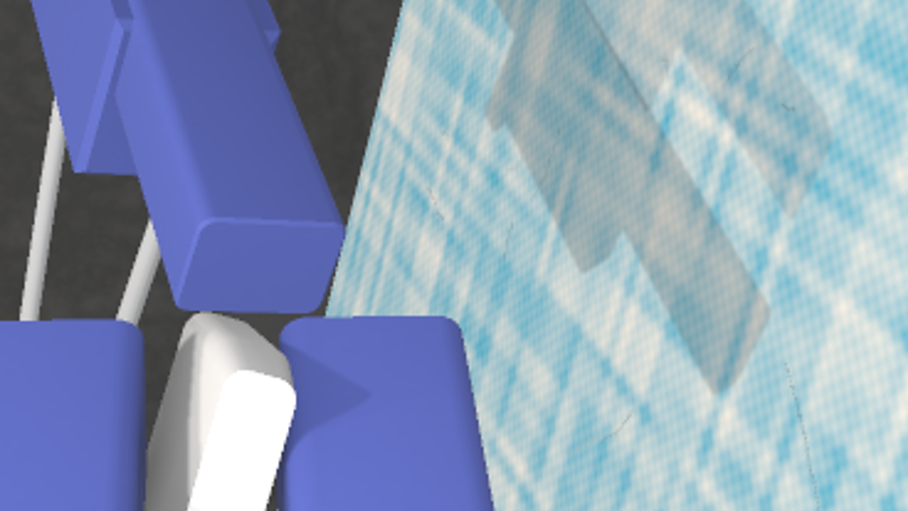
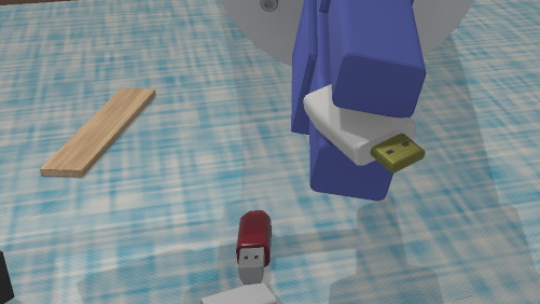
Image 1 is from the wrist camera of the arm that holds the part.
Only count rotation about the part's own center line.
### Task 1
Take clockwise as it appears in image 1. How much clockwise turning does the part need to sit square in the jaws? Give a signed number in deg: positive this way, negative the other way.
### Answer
-17
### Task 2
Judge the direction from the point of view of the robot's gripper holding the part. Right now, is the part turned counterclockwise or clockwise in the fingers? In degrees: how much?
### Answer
17° clockwise
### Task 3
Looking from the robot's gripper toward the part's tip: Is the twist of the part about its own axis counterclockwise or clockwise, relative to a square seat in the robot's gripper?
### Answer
clockwise
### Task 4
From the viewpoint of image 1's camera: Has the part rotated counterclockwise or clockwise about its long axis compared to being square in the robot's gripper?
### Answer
clockwise
